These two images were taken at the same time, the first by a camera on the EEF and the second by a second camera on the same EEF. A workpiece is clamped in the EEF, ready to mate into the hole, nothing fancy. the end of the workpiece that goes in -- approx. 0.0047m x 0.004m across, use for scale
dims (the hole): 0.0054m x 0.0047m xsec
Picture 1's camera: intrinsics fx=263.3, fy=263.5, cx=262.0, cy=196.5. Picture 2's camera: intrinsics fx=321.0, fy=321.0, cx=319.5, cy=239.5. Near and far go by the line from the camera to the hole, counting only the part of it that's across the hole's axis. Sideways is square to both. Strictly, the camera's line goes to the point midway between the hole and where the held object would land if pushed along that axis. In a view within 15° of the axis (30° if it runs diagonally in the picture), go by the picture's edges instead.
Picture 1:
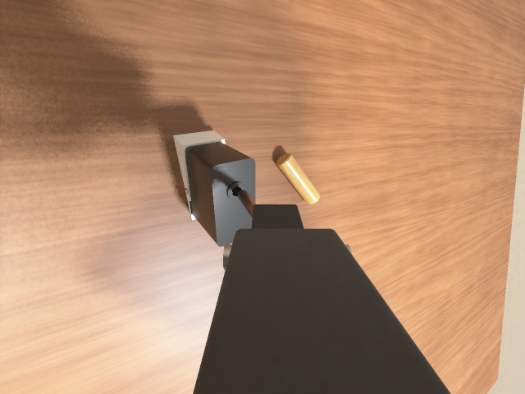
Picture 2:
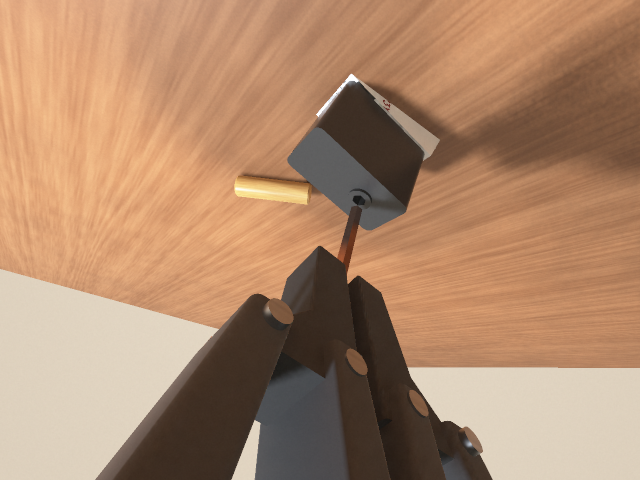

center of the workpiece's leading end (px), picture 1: (241,193)
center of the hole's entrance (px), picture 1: (236,191)
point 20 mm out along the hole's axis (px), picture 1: (259,209)
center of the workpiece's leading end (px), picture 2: (356,210)
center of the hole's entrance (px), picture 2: (358,200)
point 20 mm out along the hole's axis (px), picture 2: (340,239)
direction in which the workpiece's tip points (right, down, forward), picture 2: [0.23, -0.65, 0.72]
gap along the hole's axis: 4.5 mm
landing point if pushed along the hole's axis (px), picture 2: (360,201)
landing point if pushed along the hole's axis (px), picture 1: (237,190)

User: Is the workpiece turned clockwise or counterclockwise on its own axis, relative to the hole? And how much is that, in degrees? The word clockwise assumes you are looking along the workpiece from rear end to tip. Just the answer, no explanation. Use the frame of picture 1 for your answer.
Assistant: 0°

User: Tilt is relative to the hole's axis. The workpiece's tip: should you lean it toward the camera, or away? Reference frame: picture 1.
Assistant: toward

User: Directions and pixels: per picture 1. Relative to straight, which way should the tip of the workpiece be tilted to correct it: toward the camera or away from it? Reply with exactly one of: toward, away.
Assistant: toward

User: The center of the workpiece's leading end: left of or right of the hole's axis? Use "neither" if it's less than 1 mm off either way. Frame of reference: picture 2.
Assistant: neither

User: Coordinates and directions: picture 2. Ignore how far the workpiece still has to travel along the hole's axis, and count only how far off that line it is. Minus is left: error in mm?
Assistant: 0.6 mm

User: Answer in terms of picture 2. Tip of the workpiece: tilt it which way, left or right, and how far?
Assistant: 6° to the right

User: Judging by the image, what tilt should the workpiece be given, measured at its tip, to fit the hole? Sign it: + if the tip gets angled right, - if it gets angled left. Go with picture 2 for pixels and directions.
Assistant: 6°
